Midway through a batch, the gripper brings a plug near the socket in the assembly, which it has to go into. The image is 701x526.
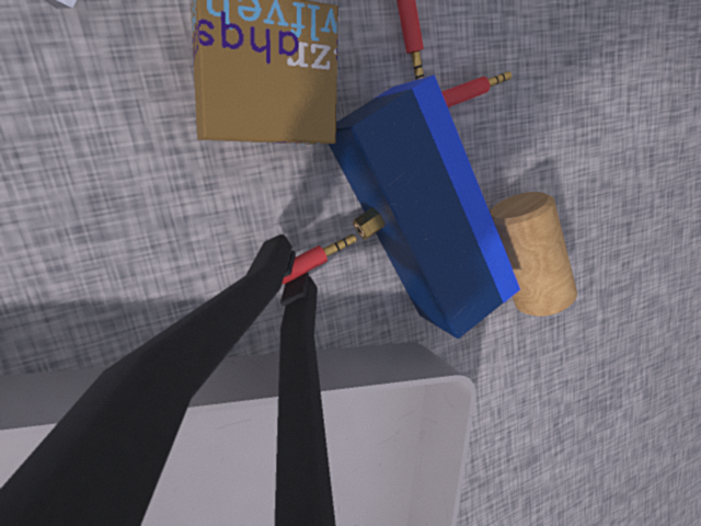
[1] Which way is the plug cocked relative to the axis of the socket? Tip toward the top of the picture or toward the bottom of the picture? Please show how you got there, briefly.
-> Tip at [354, 237]
20 mm back along its center line: [308, 260]
If it were straight, that would be at [312, 267]
The difference has a component of 7.1 px toward the top of the picture
At about 2.7 px/mm, that's 7.1 / 2.7 = 2.6 mm
Its back end leans asin(2.6 / 20) = 7° that way, so its tip points toward the bottom of the picture
Answer: down
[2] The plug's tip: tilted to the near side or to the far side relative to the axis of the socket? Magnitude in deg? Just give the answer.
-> 4 deg to the far side
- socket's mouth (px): [359, 230]
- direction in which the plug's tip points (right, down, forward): [0.85, -0.45, 0.27]
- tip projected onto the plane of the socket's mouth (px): [361, 232]
